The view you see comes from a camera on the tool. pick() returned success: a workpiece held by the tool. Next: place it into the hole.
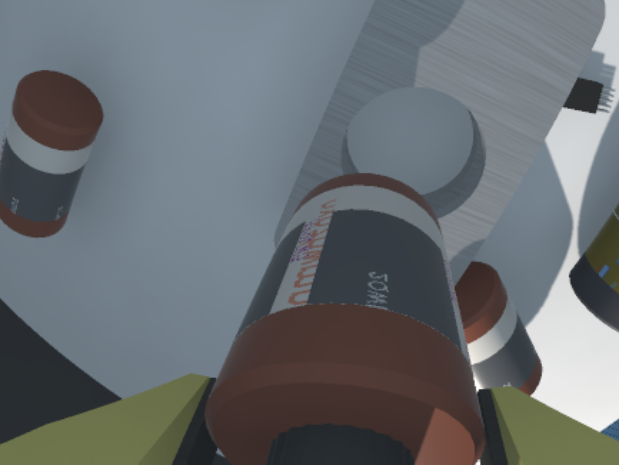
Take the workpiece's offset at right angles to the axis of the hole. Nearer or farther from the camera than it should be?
farther
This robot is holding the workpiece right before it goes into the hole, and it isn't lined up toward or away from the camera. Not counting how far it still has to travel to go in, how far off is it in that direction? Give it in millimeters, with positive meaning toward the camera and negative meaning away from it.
-14.2 mm
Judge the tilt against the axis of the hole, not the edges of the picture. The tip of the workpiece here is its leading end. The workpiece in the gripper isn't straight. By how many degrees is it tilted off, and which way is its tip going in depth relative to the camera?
2.1°, tip away from the camera
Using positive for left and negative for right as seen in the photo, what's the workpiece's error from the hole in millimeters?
+16.8 mm
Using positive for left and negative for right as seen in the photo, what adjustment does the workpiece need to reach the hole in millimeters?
-16.8 mm
